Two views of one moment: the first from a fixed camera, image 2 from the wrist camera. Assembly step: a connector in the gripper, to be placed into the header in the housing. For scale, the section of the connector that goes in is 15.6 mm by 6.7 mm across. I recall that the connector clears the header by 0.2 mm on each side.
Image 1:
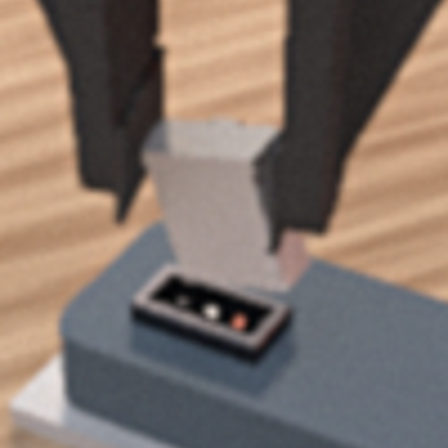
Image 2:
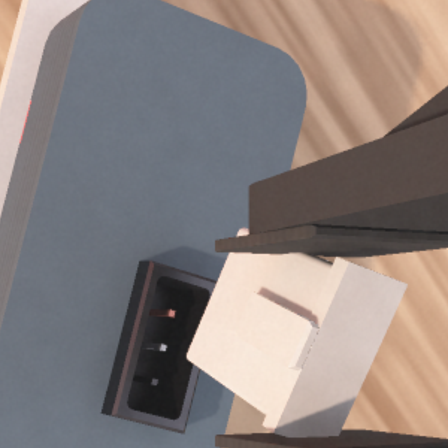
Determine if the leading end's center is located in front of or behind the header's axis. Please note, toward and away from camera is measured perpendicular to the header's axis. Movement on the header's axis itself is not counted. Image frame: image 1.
in front
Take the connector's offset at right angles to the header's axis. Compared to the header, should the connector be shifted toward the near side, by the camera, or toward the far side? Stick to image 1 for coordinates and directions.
Toward the far side, 4.9 mm.
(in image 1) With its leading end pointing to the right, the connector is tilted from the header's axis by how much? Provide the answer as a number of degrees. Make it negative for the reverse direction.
+15
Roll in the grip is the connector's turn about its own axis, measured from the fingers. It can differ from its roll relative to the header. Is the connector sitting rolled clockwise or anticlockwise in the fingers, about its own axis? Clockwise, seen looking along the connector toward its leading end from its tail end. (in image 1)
clockwise
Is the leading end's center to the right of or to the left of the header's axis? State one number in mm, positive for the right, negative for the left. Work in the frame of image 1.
+4.5
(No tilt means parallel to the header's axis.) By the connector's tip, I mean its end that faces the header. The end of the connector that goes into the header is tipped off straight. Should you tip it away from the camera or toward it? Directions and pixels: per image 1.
away
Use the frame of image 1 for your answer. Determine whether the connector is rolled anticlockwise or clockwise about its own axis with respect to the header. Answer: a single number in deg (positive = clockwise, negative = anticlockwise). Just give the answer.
+1
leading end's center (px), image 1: (246, 271)
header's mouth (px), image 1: (210, 303)
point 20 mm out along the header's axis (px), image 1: (210, 175)
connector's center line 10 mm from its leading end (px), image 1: (226, 205)
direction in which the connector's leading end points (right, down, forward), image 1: [0.30, 0.81, 0.50]
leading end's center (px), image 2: (235, 301)
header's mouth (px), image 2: (169, 348)
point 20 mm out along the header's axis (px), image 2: (260, 358)
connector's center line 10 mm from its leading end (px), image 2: (284, 328)
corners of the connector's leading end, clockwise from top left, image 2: (239, 225), (288, 244), (232, 373), (183, 358)
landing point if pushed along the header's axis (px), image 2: (197, 300)
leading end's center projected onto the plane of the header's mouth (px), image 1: (246, 327)
